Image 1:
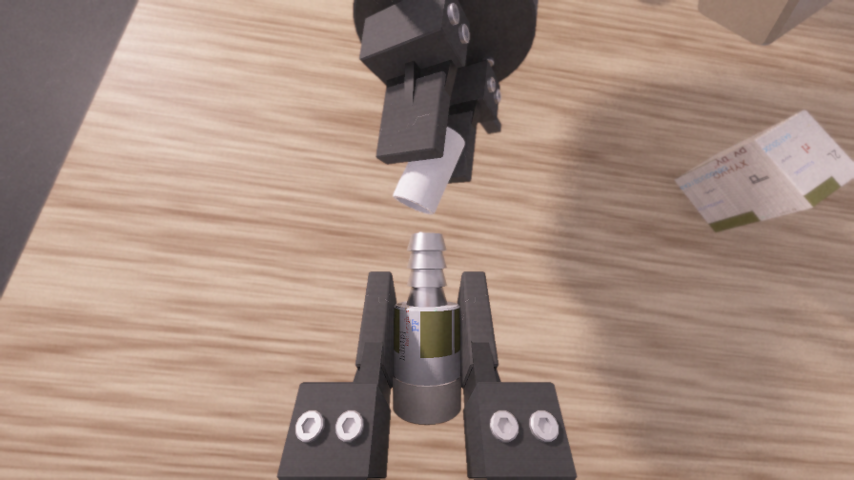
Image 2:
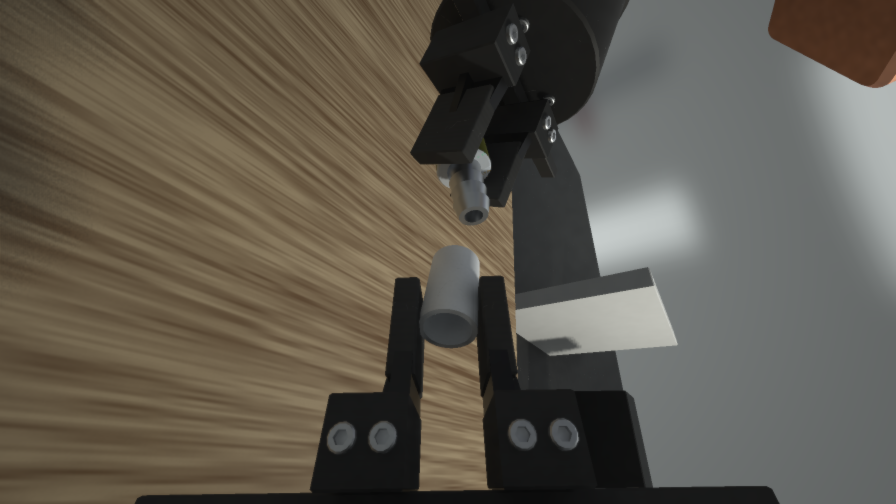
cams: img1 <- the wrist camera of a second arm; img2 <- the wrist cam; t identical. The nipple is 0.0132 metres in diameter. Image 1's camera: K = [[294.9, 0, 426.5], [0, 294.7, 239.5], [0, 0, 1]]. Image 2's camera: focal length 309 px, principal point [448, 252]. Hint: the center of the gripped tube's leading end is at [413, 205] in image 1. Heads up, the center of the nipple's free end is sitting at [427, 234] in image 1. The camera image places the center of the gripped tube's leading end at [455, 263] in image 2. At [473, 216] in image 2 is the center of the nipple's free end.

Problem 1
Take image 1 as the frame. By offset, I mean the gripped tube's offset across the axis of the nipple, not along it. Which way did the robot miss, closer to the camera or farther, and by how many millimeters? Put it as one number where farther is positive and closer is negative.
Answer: +12.2 mm
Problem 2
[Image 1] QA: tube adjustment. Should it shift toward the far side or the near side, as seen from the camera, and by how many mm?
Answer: Near side, 12.2 mm
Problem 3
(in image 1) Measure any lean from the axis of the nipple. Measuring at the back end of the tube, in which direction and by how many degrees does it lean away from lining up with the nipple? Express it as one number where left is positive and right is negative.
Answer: -24°
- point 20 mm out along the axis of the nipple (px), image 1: [427, 174]
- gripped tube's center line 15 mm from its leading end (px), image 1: [429, 169]
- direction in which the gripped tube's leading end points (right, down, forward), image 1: [-0.40, 0.91, -0.07]
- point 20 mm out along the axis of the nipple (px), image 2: [484, 265]
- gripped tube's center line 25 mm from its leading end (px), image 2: [448, 318]
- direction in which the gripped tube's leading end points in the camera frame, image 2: [0.10, -0.60, 0.80]
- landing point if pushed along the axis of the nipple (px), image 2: [451, 236]
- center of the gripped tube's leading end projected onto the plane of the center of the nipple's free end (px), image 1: [413, 237]
